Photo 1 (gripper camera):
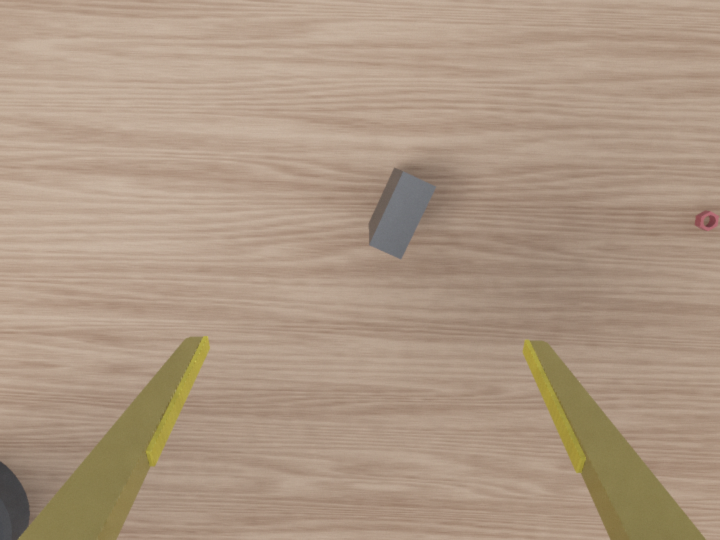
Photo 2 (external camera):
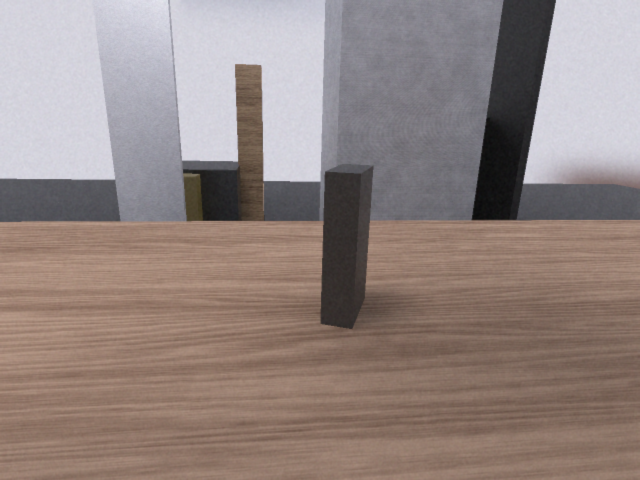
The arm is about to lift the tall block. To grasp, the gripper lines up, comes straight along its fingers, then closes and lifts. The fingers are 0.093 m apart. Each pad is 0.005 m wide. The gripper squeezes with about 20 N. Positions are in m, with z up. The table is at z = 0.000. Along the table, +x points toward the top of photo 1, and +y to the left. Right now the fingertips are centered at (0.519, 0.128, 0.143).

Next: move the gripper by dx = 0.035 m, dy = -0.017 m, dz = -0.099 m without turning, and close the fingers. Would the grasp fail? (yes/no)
no
